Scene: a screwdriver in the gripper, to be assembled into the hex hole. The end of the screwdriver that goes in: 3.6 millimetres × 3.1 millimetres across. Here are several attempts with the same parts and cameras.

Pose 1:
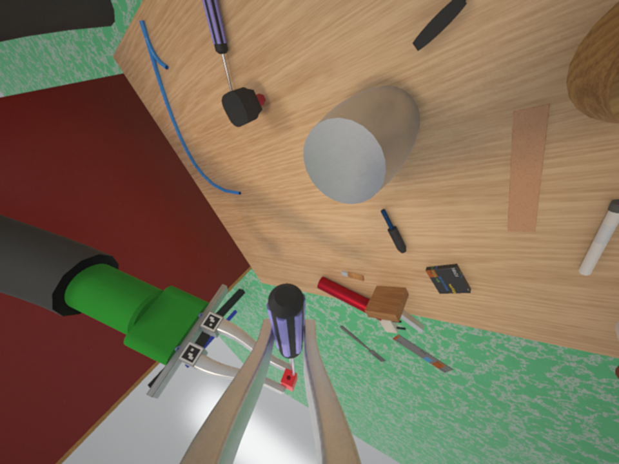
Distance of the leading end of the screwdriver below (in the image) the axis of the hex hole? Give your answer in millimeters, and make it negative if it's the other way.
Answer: -1.9
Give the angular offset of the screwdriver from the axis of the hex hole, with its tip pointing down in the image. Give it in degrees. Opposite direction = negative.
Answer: 0
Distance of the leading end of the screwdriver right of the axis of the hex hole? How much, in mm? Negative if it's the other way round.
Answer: 4.4
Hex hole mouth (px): (288, 377)
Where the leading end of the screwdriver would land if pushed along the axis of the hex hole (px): (293, 374)
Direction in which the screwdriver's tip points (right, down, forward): [-0.03, 0.65, 0.76]

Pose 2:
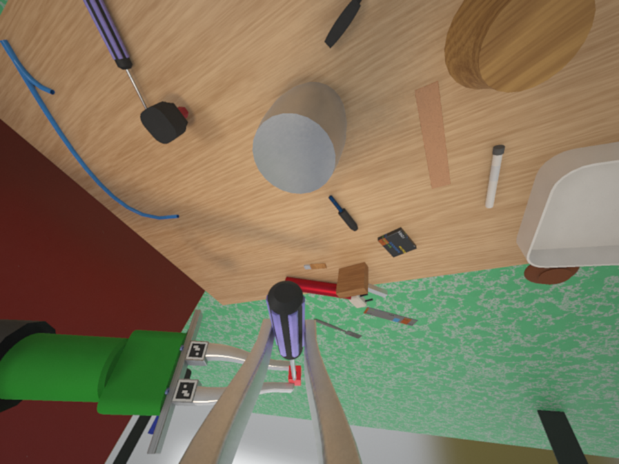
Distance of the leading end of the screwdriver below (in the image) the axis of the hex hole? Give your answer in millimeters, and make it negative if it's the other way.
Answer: 5.7
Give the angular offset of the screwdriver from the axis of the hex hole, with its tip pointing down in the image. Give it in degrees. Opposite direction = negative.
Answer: 0
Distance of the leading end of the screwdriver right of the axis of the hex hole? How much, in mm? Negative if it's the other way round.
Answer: 0.0
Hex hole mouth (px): (294, 372)
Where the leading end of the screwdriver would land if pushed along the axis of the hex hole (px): (294, 379)
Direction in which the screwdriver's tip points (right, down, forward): [-0.02, 0.67, 0.74]

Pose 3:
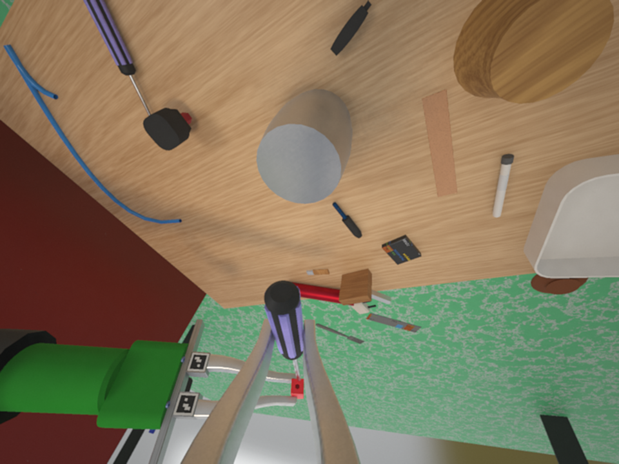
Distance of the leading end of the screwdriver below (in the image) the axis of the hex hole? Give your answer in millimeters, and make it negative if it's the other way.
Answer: -3.9
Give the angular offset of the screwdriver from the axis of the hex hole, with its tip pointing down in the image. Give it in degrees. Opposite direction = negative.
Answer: 0
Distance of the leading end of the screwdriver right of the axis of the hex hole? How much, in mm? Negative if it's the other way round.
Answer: 1.3
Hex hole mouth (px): (297, 386)
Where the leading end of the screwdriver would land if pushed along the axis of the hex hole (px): (299, 381)
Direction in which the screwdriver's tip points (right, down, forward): [0.02, 0.67, 0.74]

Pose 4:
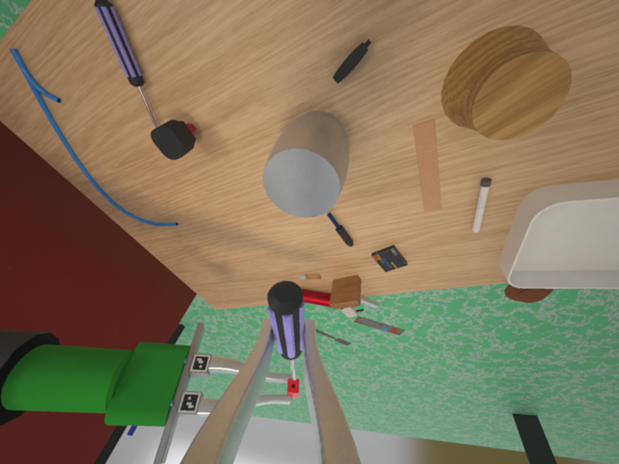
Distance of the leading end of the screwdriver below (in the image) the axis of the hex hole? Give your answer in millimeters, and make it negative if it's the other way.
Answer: 0.0
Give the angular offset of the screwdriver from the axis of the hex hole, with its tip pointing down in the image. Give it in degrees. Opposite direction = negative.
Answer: 0
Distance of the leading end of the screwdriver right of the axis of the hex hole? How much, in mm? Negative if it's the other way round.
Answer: 0.0
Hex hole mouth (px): (293, 385)
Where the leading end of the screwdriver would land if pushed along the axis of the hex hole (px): (293, 385)
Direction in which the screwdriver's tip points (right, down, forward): [-0.02, 0.67, 0.74]

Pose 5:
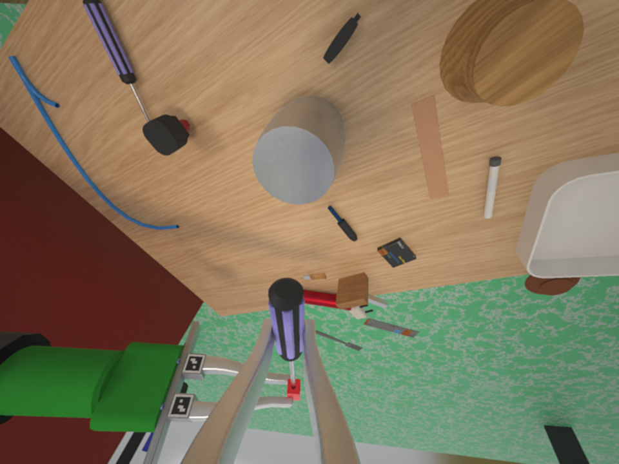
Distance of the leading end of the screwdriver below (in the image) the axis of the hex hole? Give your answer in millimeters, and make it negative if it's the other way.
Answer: -0.1
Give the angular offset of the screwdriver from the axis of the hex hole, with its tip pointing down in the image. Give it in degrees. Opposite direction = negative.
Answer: 0
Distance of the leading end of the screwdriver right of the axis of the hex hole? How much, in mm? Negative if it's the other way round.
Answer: 0.1
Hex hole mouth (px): (293, 386)
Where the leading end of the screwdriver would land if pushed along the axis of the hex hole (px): (293, 386)
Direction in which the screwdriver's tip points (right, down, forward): [-0.02, 0.70, 0.71]

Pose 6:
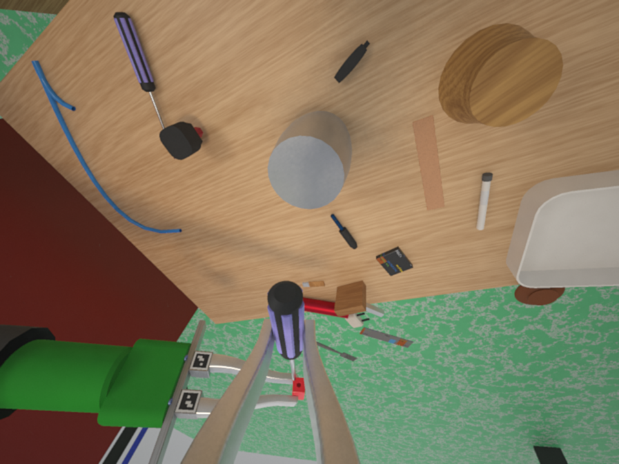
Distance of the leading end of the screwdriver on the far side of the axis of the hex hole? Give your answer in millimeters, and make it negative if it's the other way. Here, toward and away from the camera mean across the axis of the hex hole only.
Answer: 0.8
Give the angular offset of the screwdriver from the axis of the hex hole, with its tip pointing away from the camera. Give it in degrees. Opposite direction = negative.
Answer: 6
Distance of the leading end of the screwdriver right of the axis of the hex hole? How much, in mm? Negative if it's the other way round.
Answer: -4.7
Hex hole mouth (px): (298, 384)
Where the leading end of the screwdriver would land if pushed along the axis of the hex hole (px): (293, 383)
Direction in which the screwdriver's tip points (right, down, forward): [-0.02, 0.67, 0.74]

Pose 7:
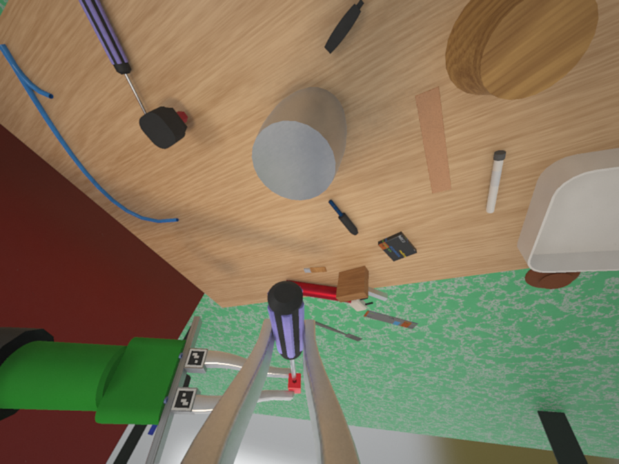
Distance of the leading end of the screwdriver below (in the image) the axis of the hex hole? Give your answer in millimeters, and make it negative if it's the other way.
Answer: 0.0
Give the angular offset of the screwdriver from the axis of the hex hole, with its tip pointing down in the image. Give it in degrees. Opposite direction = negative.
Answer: 0
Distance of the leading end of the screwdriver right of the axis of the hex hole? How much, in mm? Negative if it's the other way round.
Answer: 0.0
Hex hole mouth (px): (294, 380)
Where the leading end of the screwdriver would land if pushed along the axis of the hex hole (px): (294, 380)
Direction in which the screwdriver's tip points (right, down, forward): [-0.02, 0.67, 0.74]

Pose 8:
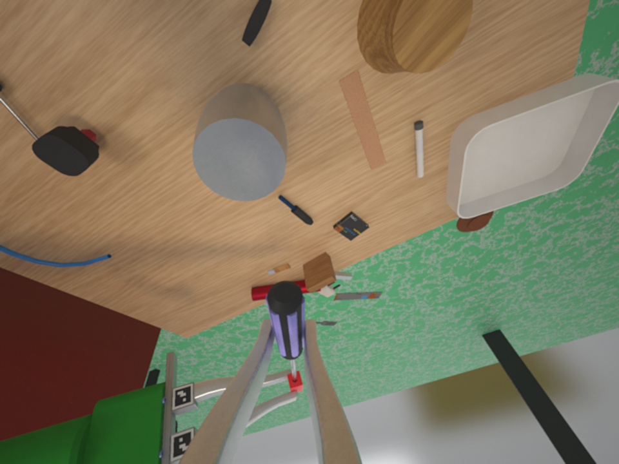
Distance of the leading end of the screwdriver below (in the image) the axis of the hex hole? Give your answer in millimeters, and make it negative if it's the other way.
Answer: -0.1
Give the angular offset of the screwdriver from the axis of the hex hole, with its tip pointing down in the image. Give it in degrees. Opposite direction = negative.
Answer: 0
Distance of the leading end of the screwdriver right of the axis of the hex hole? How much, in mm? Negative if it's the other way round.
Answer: 0.1
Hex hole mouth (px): (294, 379)
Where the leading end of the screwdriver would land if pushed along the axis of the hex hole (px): (294, 379)
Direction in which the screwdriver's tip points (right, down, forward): [-0.02, 0.67, 0.74]
